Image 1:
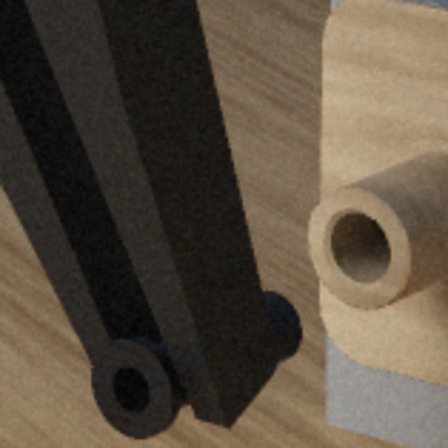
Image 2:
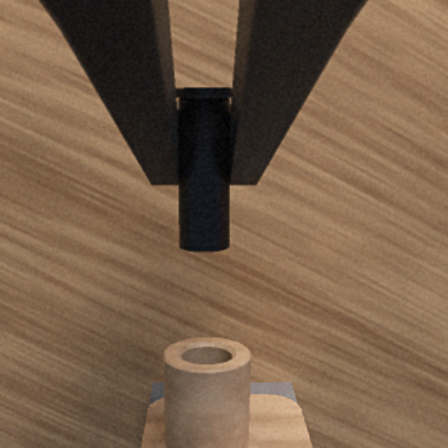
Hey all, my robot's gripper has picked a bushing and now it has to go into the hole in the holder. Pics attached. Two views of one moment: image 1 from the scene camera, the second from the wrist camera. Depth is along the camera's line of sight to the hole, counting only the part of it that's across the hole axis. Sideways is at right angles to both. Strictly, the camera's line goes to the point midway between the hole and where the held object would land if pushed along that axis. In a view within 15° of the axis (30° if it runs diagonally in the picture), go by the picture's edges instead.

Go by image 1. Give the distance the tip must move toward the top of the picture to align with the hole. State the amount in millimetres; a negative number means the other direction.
4.9

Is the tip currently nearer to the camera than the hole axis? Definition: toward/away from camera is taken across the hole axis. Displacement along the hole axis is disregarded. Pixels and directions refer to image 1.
No

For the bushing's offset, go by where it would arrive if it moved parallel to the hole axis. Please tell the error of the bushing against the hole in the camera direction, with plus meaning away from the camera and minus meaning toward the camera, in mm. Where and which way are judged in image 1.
+2.4 mm
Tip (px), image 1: [272, 325]
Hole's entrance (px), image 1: [357, 249]
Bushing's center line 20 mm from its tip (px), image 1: [183, 365]
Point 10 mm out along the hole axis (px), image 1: [315, 267]
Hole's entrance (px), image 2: [206, 352]
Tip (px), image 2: [204, 246]
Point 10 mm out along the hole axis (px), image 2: [206, 305]
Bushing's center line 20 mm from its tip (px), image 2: [204, 145]
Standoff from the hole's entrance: 20.6 mm
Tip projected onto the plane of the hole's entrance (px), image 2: [204, 342]
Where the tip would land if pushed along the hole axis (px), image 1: [359, 286]
